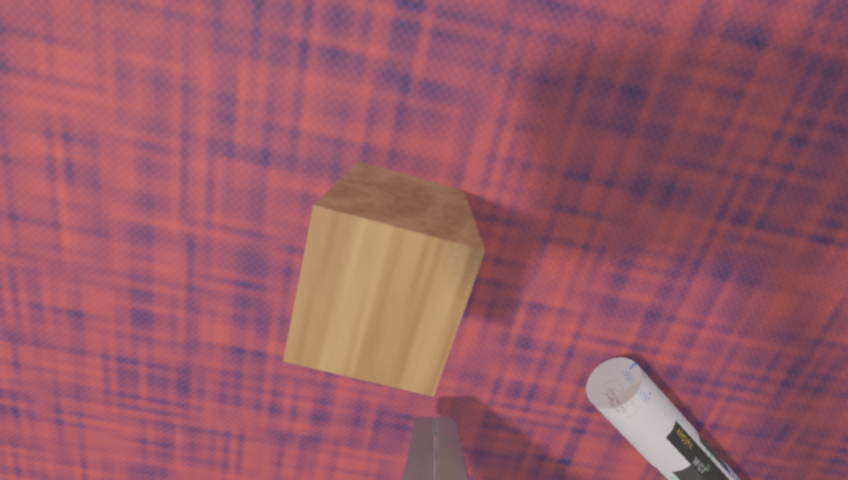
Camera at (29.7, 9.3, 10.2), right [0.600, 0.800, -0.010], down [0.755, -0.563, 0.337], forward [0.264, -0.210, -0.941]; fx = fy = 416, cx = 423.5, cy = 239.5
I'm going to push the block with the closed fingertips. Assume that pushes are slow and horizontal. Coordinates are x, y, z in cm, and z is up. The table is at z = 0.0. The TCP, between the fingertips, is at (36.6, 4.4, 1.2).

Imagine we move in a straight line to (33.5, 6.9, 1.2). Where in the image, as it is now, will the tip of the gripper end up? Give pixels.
(443, 288)

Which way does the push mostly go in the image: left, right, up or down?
up

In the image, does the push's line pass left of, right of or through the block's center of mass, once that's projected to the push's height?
Right of it

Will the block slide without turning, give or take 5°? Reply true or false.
false
